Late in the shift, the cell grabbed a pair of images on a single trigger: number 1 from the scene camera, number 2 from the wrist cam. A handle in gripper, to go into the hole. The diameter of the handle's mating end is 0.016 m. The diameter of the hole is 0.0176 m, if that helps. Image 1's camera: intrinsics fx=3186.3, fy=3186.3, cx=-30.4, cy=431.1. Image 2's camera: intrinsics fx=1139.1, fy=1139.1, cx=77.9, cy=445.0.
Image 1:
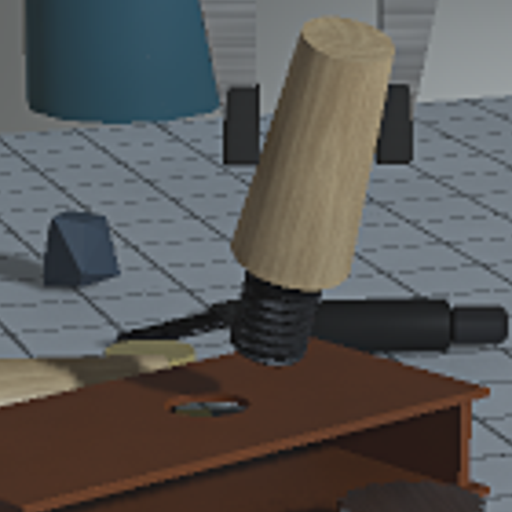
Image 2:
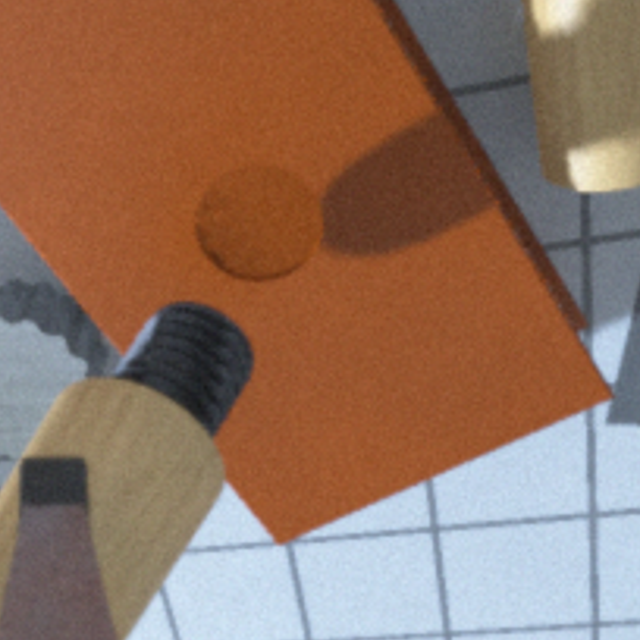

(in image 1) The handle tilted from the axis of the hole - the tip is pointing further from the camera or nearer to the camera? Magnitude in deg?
17° further

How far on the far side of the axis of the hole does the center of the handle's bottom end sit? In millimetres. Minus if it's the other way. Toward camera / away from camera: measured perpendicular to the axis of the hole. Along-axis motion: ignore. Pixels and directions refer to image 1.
-5.4

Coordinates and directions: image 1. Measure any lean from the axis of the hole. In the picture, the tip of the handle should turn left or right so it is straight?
right

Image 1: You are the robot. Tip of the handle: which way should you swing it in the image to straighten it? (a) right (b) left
a

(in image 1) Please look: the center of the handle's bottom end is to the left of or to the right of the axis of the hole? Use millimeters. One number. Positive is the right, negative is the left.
+12.0

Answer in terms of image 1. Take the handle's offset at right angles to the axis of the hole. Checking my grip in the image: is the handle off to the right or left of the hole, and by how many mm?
Right, 12.0 mm

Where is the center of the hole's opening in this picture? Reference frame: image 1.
(207, 404)

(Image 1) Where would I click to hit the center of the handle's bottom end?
(266, 346)

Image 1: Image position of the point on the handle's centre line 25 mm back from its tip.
(295, 239)

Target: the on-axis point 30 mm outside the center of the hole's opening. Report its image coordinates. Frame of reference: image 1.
(205, 260)

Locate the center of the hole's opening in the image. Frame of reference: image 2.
(258, 225)

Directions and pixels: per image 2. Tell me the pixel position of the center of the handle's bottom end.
(202, 344)

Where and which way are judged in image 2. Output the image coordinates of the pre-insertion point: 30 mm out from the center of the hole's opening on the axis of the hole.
(246, 333)

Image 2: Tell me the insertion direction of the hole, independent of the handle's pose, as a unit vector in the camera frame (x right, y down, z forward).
[0.17, -0.58, 0.80]

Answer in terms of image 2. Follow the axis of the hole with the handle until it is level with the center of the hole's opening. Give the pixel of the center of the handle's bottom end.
(210, 297)

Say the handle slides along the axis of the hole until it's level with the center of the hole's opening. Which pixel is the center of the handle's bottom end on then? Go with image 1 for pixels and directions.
(267, 411)

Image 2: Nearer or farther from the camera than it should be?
farther

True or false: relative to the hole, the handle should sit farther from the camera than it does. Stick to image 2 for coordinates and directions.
False

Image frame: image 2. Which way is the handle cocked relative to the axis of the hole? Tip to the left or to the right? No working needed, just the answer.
right

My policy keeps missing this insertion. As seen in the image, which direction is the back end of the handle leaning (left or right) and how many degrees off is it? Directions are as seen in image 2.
Left, 17 degrees
